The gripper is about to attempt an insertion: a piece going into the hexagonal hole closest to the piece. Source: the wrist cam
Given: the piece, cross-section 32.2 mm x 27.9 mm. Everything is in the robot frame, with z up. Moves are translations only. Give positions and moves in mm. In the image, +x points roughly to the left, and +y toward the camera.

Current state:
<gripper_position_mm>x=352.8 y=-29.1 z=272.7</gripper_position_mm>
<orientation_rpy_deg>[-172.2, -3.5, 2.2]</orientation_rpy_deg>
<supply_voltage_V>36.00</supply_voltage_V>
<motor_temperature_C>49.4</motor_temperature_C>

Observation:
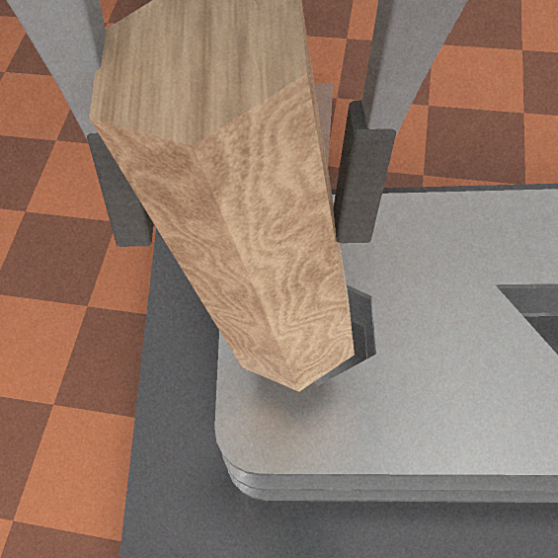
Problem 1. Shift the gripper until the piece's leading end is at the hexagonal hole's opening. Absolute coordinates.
x=346.7 y=-38.1 z=259.4
